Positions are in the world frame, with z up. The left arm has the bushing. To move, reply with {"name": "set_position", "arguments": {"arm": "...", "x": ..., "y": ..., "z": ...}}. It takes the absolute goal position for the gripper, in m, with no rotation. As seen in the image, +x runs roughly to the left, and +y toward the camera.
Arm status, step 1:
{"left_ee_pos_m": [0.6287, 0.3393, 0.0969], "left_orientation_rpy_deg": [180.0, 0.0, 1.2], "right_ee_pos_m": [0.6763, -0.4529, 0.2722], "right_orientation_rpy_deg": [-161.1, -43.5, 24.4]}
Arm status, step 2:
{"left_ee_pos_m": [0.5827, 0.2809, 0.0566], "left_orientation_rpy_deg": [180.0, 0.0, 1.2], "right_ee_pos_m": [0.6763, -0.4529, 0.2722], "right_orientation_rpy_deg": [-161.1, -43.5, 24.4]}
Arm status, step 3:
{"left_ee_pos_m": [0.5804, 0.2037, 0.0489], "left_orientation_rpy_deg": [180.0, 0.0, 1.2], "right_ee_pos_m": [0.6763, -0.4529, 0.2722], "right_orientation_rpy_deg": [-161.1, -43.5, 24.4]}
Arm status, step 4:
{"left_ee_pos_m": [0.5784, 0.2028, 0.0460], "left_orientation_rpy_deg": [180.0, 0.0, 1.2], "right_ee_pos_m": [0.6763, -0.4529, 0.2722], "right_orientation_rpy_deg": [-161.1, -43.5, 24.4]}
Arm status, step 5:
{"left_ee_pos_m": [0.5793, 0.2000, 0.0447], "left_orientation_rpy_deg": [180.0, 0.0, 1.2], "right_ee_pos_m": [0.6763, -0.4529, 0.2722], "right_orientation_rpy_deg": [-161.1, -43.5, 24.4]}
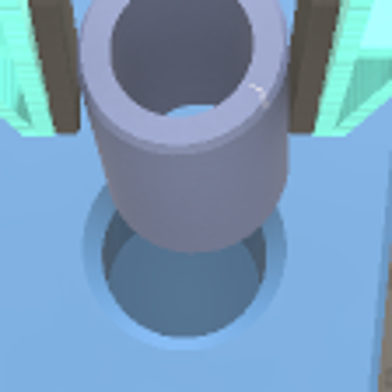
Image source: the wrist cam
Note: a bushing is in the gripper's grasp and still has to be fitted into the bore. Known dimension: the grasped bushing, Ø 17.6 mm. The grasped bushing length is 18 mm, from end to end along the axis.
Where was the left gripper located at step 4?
[0.5784, 0.2028, 0.0460]
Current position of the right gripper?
[0.6763, -0.4529, 0.2722]
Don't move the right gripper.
{"name": "set_position", "arguments": {"arm": "right", "x": 0.6763, "y": -0.4529, "z": 0.2722}}
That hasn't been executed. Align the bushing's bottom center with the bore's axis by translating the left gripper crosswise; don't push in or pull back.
{"name": "set_position", "arguments": {"arm": "left", "x": 0.5805, "y": 0.2020, "z": 0.0447}}
